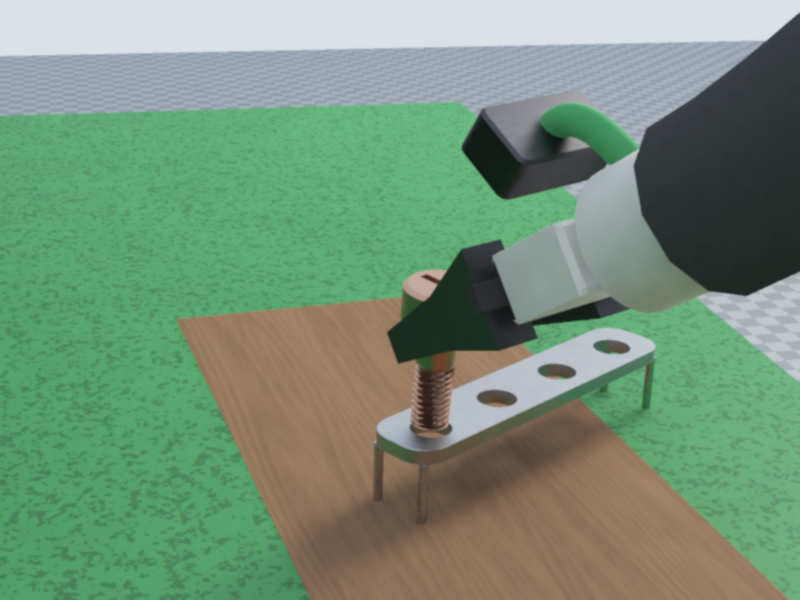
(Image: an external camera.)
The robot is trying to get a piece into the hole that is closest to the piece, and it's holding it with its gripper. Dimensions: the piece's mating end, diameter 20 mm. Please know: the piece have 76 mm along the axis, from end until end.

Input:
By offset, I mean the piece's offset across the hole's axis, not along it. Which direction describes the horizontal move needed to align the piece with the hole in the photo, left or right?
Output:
Right
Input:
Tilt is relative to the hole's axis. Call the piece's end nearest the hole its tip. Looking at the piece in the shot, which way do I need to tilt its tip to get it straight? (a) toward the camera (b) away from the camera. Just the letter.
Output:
a
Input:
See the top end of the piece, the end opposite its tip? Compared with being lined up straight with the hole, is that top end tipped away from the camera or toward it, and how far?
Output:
Toward the camera, 3 degrees.
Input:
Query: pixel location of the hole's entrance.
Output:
(431, 427)
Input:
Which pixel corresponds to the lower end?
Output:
(429, 422)
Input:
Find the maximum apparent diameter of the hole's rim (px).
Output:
43 px
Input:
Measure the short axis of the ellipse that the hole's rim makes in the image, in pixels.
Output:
19 px
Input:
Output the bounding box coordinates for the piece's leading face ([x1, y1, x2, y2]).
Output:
[411, 413, 447, 431]
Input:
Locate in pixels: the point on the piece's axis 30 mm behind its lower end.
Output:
(434, 369)
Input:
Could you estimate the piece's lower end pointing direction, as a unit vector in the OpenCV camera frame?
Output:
[-0.08, 0.91, 0.42]
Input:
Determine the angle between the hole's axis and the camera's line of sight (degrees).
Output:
63°
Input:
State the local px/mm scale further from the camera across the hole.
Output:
0.9
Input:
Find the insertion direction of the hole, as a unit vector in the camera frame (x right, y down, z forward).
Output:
[-0.03, 0.93, 0.36]
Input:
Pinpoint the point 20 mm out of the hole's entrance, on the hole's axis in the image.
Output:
(432, 391)
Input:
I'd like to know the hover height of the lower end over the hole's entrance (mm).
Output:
2 mm
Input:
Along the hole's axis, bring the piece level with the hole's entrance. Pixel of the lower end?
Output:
(429, 426)
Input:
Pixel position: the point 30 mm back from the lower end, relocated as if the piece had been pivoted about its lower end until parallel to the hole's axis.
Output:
(431, 367)
